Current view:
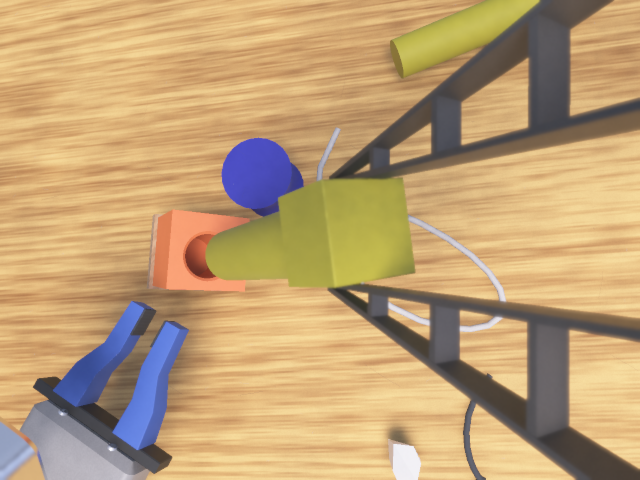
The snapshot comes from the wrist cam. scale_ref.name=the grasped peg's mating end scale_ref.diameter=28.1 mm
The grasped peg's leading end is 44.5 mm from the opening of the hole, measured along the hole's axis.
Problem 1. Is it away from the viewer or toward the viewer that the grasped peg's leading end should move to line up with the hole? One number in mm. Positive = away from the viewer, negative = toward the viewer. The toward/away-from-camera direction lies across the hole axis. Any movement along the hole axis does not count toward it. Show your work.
Tip at (230,255), hole at (208,256)
Gap along the axis ≈ 44.5 mm
Pushed straight in, it lands at (208,256)
Its miss has a component of 0.1 px toward the viewer
Scale that way ≈ 1.54 px/mm
Offset = 0.1 / 1.54 = 0.1 mm
=> 0.1
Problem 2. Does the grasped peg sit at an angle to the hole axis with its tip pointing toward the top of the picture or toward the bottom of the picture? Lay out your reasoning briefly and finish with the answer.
Tip at (230,255)
50 mm back along its center line: (266,248)
If it were straight, that would be at (265,253)
The difference has a component of 4.4 px toward the top of the picture
At about 2.19 px/mm, that's 4.4 / 2.19 = 2.0 mm
Its rear end leans asin(2.0 / 50) = 2° that way, so its tip points toward the bottom of the picture
=> Down
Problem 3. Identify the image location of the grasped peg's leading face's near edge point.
(205,256)
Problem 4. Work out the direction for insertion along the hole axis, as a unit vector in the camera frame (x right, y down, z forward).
[-0.50, 0.05, 0.86]
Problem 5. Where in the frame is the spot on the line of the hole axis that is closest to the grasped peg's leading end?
(230,254)
